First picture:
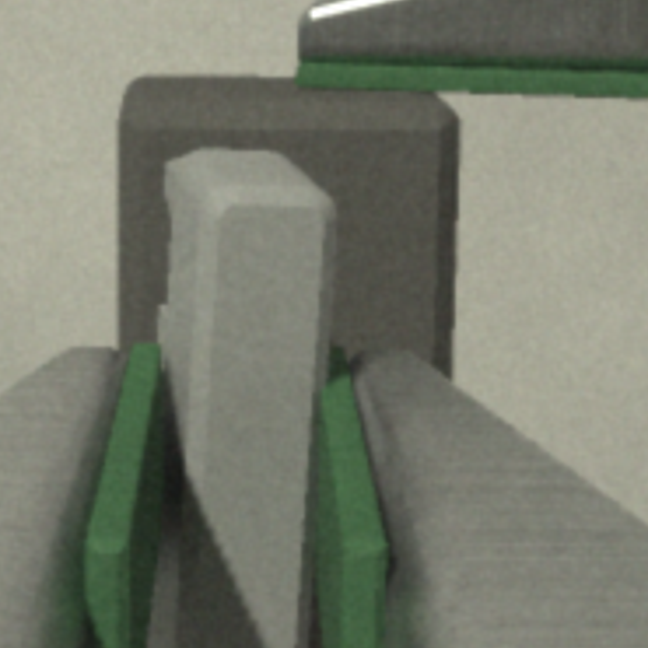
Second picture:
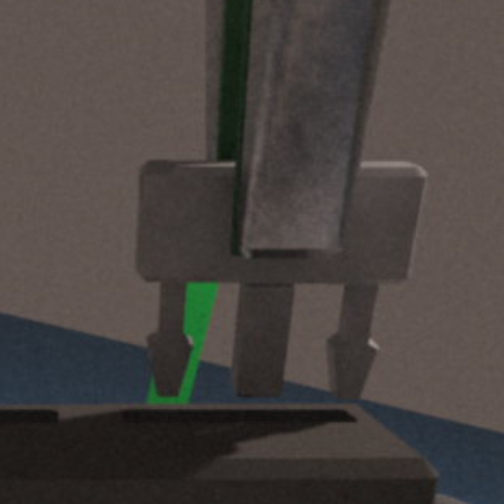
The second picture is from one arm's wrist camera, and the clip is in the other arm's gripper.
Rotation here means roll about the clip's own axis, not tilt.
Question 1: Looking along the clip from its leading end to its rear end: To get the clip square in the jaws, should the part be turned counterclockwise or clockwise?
Clockwise

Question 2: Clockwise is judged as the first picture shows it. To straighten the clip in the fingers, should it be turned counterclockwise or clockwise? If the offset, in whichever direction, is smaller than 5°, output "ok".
ok

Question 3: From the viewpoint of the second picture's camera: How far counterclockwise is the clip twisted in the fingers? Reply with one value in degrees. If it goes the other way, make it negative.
-3
